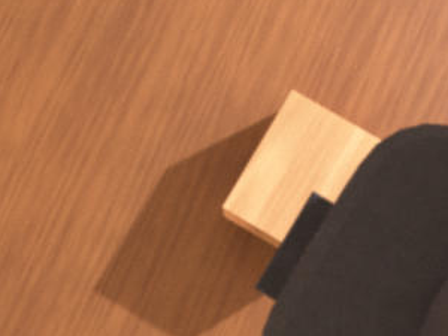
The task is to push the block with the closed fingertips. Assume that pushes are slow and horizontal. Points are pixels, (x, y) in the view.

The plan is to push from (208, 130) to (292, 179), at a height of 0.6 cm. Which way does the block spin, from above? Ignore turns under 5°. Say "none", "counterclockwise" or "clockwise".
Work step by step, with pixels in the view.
In the view, it goes mostly right.
The center of mass is at (300, 179).
The push's line passes through the center of mass.
Pushing right, through the center of mass, slides it with almost no turn.
Answer: none
